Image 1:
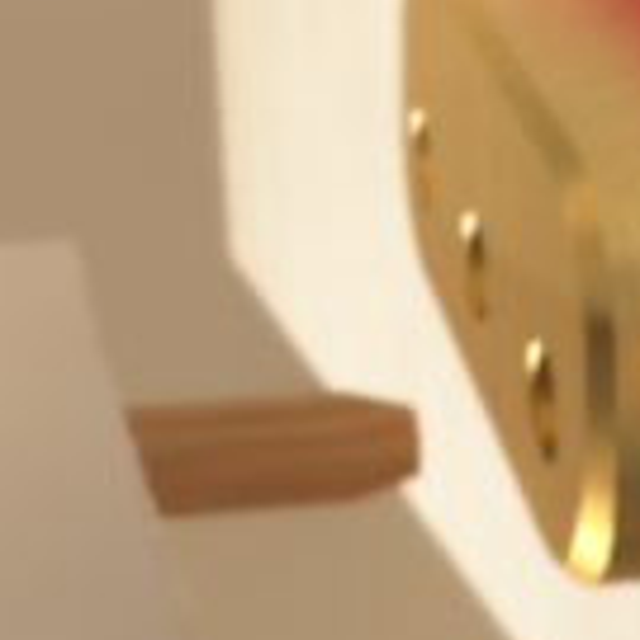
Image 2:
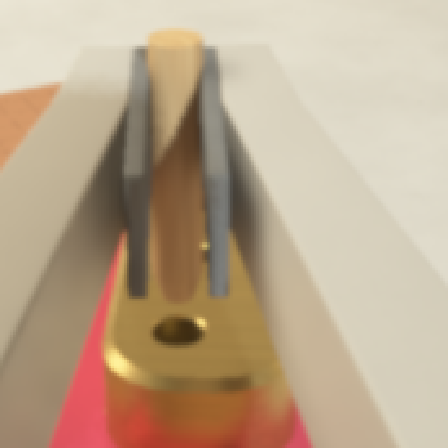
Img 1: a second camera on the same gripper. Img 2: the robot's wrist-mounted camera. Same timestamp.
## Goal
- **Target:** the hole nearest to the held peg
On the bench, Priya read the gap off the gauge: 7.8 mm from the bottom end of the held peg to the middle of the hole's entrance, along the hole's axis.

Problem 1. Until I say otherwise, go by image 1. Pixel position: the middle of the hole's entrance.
(542, 405)

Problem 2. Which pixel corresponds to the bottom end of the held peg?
(416, 441)

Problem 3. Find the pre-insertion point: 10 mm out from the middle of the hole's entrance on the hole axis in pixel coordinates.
(367, 419)

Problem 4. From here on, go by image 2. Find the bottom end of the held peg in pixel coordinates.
(178, 294)

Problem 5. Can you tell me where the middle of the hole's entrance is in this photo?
(178, 330)

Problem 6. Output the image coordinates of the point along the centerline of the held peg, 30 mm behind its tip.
(175, 76)

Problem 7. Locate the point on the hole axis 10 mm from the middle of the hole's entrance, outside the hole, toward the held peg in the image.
(177, 265)

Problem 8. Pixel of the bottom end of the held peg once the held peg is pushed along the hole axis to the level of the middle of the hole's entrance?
(178, 346)

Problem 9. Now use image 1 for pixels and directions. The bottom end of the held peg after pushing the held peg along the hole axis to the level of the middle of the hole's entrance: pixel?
(556, 429)

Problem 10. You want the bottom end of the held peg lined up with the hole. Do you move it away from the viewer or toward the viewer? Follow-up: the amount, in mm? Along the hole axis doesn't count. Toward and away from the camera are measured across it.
Away, 3.4 mm

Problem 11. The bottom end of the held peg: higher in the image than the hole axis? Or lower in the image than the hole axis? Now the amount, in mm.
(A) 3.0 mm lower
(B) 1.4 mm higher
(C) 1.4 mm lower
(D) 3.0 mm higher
C

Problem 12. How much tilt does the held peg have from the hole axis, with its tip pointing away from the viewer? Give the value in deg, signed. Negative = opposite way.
0

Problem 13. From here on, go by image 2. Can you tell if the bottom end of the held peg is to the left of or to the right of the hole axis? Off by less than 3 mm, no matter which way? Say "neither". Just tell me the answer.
neither

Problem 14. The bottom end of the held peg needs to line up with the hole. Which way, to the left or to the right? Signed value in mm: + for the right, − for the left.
-0.1

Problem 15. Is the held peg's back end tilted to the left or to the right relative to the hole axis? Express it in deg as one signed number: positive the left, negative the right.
0
